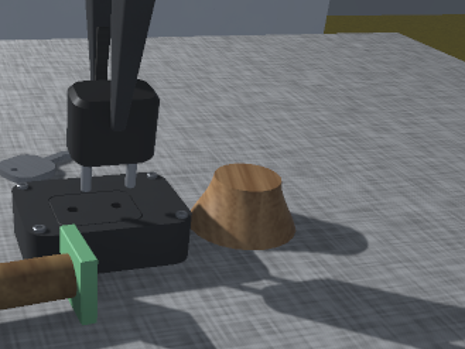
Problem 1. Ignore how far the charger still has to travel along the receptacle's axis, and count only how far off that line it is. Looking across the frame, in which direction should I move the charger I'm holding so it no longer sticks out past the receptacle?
To the left.
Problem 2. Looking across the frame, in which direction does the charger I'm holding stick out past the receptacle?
To the right.
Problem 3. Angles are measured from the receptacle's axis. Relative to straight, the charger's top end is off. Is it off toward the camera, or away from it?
toward
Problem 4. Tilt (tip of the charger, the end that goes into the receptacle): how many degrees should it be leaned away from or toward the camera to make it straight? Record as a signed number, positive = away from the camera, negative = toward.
-7.4°
